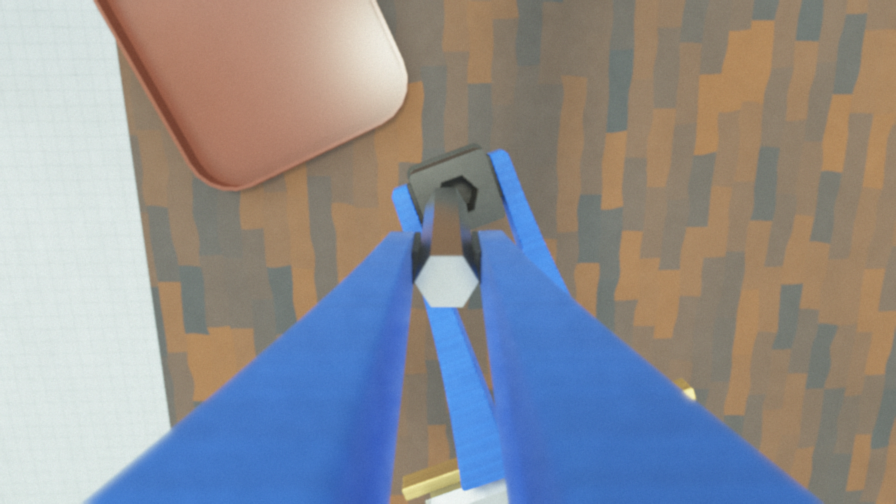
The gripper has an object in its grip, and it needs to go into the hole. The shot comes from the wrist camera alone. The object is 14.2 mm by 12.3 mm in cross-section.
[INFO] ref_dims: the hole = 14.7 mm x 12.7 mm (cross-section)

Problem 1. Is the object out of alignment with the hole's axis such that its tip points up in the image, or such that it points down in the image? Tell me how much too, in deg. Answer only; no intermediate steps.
6.5 degrees up
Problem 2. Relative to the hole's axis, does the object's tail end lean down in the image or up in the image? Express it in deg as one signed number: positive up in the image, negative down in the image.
-6.5
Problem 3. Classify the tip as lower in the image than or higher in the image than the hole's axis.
lower
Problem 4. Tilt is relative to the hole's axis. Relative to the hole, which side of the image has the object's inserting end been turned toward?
Right
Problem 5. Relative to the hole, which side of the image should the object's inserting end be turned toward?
Left
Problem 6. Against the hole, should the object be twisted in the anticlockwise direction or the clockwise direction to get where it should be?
anticlockwise
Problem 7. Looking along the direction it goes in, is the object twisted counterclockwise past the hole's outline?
No.
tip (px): [446, 204]
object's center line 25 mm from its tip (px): [446, 225]
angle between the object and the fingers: 0.0 degrees
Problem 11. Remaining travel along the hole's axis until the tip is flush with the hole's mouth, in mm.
Hard to tell when looking along the axis: about 0 to 10 mm. A side view would settle it.
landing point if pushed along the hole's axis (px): [445, 204]
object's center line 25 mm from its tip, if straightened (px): [449, 216]
